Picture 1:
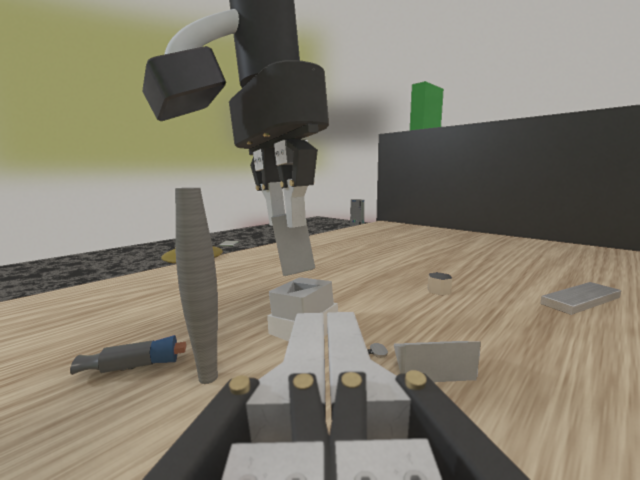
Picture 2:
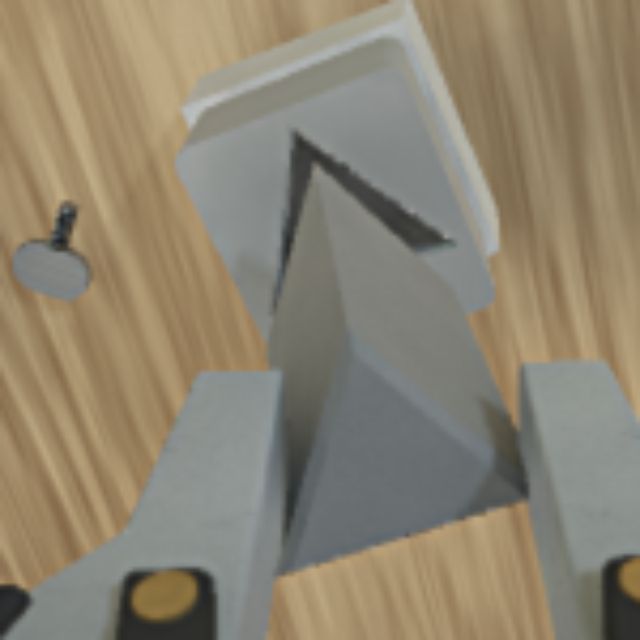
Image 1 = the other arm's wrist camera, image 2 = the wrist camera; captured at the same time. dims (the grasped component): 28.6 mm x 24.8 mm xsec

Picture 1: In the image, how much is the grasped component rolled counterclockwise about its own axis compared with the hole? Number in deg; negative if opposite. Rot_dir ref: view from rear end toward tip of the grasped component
-8
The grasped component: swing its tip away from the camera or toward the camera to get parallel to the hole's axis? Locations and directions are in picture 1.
away
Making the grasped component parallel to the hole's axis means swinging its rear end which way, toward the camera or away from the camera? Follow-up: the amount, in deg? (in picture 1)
toward, 6°
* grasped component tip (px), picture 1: (297, 271)
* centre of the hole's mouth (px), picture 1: (300, 286)
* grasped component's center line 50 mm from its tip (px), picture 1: (286, 215)
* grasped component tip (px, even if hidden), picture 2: (344, 262)
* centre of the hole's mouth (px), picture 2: (338, 230)
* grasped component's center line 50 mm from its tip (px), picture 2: (390, 468)
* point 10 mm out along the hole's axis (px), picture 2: (336, 258)
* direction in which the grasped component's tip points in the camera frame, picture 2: [-0.13, -0.28, 0.95]
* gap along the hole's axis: 13.1 mm
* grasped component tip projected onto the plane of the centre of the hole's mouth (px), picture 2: (347, 225)
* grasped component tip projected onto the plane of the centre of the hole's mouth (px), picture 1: (299, 286)
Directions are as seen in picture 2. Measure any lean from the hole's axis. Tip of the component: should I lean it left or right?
Right.
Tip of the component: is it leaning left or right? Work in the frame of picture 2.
Left.
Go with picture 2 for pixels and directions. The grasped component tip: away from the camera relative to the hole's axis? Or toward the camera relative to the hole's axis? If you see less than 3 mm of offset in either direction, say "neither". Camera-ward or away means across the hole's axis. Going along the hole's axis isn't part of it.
neither
